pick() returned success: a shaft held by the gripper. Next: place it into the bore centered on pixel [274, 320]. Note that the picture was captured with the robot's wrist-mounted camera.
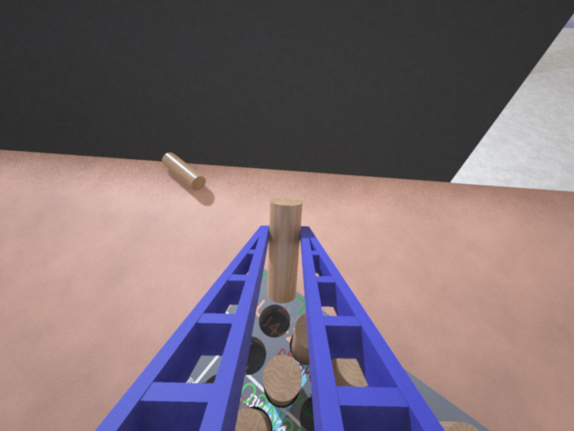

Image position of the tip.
[281, 294]

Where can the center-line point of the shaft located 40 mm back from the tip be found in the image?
[285, 219]

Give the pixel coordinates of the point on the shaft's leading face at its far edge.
[280, 285]

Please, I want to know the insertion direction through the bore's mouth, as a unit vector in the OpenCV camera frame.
[-0.03, 0.63, 0.78]

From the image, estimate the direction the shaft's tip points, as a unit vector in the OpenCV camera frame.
[-0.05, 0.95, 0.30]

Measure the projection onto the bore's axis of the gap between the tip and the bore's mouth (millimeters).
16.0 mm

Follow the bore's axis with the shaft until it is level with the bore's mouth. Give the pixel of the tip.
[281, 305]

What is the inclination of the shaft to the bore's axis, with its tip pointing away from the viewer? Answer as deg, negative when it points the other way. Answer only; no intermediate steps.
-33

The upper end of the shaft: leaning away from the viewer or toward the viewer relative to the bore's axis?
away

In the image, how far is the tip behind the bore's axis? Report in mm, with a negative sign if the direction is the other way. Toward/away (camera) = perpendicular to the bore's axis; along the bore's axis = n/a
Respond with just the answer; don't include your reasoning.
+8.0

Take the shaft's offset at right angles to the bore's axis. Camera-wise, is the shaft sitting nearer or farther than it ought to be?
farther

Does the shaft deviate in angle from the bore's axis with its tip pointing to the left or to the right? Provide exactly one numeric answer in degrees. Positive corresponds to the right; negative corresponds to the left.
-3

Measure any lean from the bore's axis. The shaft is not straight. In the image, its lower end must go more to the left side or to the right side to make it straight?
right
